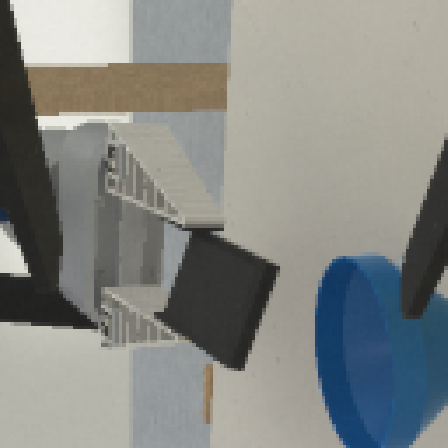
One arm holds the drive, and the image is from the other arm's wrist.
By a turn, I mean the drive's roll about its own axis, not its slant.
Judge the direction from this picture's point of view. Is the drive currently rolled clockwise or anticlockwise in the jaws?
Clockwise
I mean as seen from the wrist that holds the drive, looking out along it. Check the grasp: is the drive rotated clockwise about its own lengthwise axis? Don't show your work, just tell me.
No
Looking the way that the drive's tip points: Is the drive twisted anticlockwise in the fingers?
Yes
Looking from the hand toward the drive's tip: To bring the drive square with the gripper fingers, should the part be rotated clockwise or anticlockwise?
Clockwise
